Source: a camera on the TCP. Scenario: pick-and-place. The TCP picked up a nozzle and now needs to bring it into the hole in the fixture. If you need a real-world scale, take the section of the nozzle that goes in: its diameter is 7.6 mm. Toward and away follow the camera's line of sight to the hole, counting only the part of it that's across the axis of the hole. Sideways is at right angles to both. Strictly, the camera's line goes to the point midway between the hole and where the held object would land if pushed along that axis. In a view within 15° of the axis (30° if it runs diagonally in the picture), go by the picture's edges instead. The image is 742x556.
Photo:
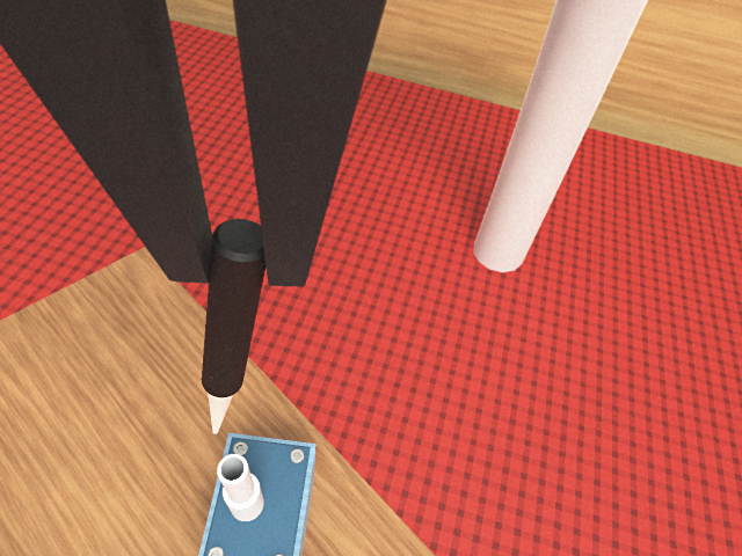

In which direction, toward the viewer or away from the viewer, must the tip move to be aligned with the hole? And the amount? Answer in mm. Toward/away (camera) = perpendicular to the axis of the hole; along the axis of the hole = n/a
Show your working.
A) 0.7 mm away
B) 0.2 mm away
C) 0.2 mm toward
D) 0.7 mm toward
Tip at (215, 431), hole at (232, 468)
Gap along the axis ≈ 44.3 mm
Pushed straight in, it lands at (232, 471)
Its miss has a component of 1.9 px toward the viewer
Scale that way ≈ 2.74 px/mm
Offset = 1.9 / 2.74 = 0.7 mm
Answer: A
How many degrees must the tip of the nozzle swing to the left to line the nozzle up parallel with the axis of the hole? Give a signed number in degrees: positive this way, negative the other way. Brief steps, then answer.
Tip at (215, 431)
50 mm back along its center line: (227, 343)
If it were straight, that would be at (184, 357)
The difference has a component of 45.3 px to the right
At about 4.77 px/mm, that's 45.3 / 4.77 = 9.5 mm
Its back end leans asin(9.5 / 50) = 11° that way, so its tip points to the left
Answer: -11
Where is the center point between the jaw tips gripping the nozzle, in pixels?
(241, 269)
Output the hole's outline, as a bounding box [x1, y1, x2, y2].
[220, 457, 244, 480]
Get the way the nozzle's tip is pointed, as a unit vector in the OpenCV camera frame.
[-0.27, 0.61, 0.75]
